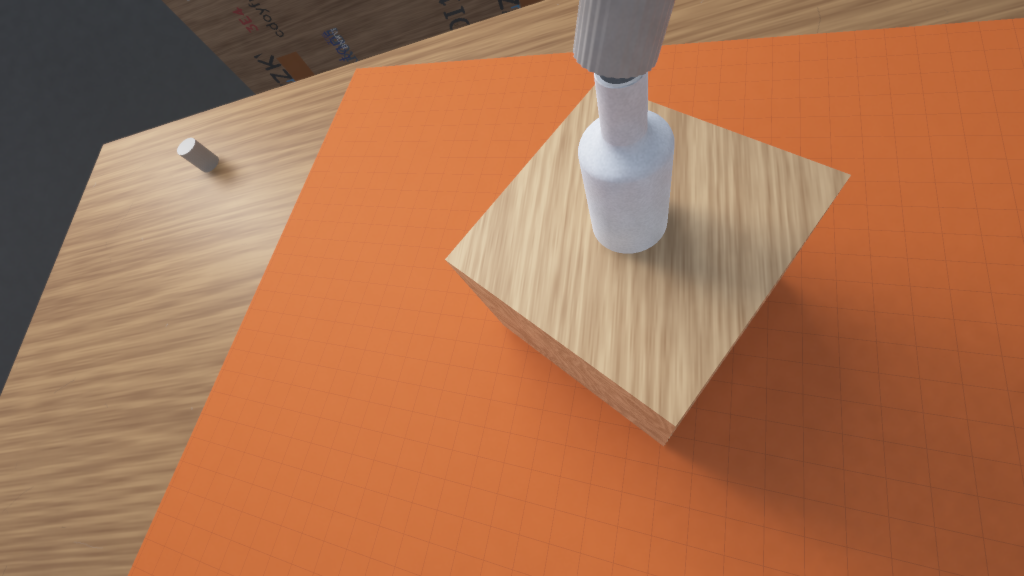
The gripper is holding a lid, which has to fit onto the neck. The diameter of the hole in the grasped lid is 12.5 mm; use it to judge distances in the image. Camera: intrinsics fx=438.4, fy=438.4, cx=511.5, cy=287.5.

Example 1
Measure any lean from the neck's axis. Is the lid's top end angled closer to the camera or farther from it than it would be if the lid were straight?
It's angled farther from the camera.
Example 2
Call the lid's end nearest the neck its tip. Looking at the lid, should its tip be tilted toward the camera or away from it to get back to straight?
away
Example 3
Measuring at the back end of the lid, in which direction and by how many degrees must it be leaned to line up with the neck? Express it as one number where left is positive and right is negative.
+15°
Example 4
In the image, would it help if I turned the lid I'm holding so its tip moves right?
Yes
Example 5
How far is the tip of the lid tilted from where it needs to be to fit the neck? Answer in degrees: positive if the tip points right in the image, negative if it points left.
-15°
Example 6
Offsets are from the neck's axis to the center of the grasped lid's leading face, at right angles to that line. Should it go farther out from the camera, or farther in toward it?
Farther out from the camera, 3.1 mm.
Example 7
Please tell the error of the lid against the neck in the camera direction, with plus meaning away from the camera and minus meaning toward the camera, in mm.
-3.1 mm
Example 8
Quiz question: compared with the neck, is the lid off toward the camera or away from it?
Toward it
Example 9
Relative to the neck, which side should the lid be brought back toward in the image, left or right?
Right
